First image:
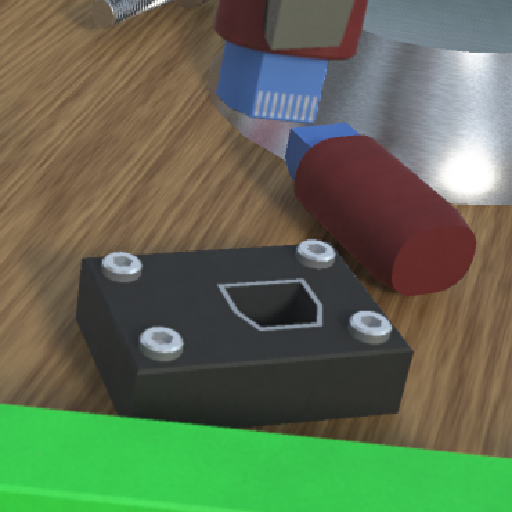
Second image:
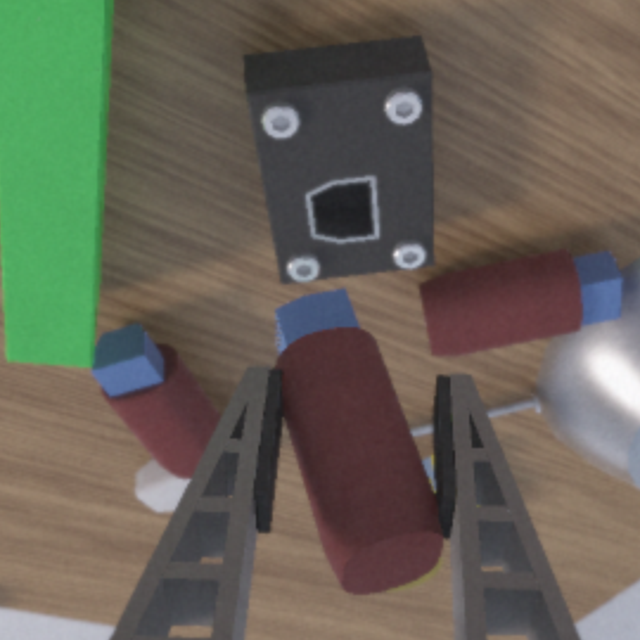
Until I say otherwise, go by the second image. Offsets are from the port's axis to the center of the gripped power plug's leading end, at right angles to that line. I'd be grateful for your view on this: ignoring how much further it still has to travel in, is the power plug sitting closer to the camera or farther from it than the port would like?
closer

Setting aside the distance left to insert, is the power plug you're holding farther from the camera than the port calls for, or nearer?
Nearer

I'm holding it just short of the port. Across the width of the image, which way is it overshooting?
To the left.

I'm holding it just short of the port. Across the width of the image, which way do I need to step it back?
To the right.

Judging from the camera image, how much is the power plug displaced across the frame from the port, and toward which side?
8.5 mm toward the left

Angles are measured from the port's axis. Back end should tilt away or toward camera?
toward

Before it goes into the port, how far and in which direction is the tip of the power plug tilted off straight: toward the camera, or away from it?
7° toward the camera

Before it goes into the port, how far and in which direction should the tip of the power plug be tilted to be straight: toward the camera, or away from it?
7° away from the camera

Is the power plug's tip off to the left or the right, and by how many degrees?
The left, 10°

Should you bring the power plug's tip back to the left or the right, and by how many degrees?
The right, 10°

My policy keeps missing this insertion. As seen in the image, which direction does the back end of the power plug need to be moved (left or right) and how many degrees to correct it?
Left, 10 degrees

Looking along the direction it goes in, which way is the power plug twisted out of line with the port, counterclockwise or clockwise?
It's twisted 6° clockwise out of line.
